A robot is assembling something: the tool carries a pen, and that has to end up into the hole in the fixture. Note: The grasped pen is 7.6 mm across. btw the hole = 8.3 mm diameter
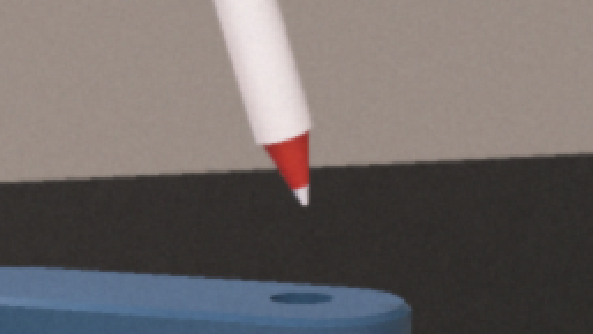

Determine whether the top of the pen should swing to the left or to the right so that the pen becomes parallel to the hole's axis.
Right

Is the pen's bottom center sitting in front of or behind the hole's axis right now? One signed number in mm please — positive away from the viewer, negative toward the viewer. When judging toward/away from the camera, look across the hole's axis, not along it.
0

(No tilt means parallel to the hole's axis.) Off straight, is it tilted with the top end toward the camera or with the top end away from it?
Top toward
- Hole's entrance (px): (301,298)
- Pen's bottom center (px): (305,204)
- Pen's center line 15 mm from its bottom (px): (273,95)
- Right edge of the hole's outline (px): (333,298)
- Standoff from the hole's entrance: 12 mm
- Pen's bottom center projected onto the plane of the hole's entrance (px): (303,298)
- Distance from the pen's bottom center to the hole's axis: 0 mm
